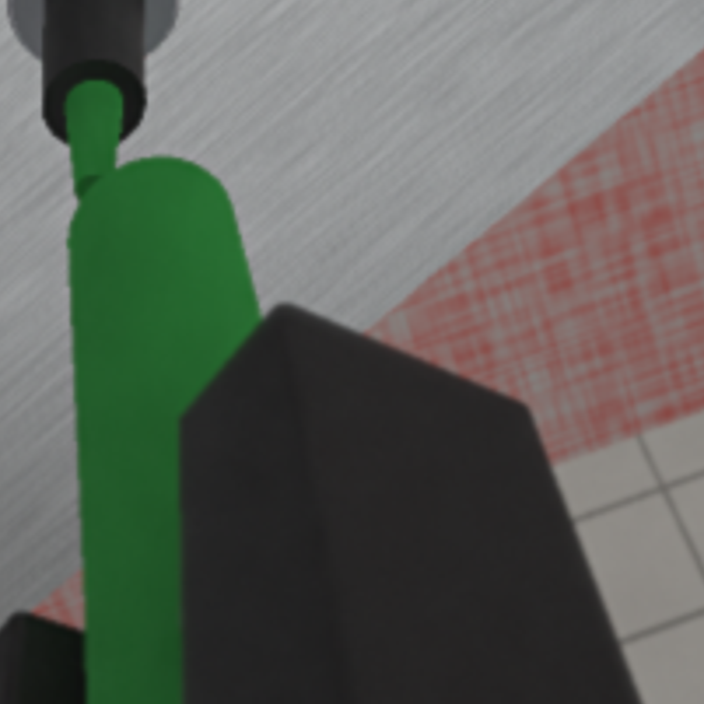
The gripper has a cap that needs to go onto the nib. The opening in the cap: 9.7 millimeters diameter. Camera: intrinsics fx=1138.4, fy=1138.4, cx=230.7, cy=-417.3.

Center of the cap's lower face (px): [151, 232]
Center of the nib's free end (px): [93, 190]
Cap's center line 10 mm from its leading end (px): [168, 339]
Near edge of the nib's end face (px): [93, 174]
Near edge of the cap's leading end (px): [149, 154]
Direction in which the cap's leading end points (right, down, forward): [-0.17, -0.12, 0.98]
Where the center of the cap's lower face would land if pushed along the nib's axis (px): [151, 222]
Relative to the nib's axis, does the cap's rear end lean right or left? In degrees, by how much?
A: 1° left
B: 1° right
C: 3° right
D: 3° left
C
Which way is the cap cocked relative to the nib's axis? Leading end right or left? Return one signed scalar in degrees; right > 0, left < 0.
-3
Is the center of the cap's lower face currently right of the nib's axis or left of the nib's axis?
Right
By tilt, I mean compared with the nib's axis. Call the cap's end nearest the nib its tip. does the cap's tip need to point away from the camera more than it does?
no
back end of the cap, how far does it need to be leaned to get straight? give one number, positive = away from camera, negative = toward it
+6°
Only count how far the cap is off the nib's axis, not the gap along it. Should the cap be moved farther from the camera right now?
No
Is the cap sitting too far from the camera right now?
Yes
